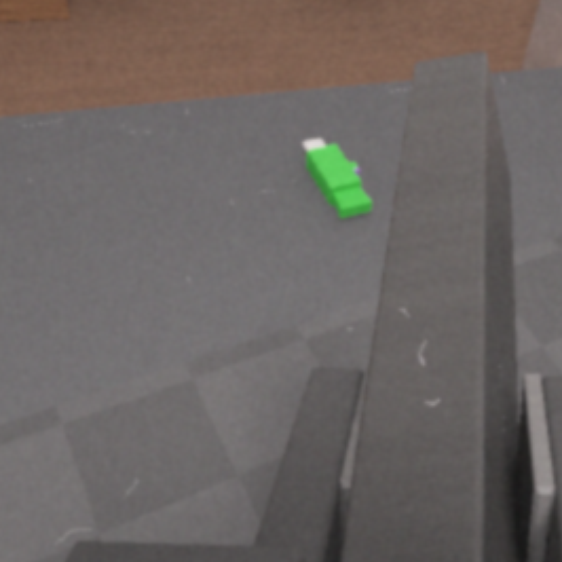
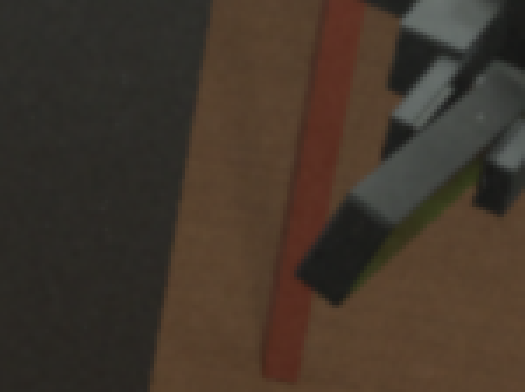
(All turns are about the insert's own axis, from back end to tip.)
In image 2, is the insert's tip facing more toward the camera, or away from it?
Toward
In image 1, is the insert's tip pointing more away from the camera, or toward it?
Away
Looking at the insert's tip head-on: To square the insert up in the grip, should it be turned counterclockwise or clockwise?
Counterclockwise
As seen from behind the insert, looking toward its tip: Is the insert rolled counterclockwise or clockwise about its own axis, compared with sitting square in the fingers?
Counterclockwise
